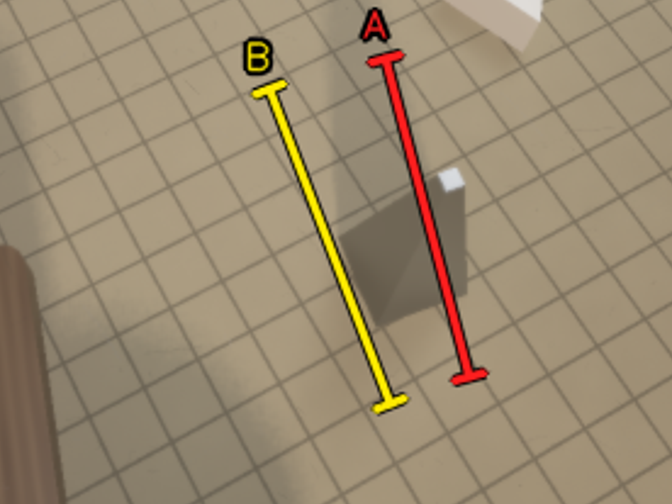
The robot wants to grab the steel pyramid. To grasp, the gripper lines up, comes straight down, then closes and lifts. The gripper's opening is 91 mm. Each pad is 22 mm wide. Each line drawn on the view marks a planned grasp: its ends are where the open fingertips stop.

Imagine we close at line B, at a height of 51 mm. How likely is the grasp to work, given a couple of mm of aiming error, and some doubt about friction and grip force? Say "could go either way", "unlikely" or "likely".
unlikely
